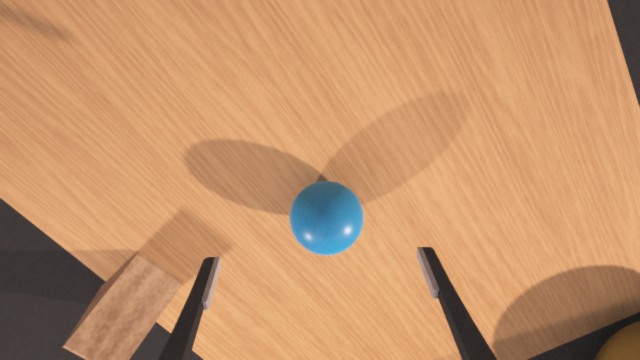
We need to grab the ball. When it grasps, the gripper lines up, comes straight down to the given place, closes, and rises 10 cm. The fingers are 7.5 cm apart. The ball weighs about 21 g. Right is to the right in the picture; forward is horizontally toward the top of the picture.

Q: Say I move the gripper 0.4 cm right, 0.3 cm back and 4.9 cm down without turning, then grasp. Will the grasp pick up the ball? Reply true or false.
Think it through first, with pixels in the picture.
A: Open fingertips: [249, 201] and [400, 194]
Their height above the table: 3.4 cm
Way in: clear.
Between the pads: nothing. They close 0.4 cm to the side of it.
Answer: false

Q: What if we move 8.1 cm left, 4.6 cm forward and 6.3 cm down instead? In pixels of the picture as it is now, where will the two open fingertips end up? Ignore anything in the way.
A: [57, 96] and [220, 89]

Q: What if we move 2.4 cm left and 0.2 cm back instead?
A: [159, 265] and [354, 256]
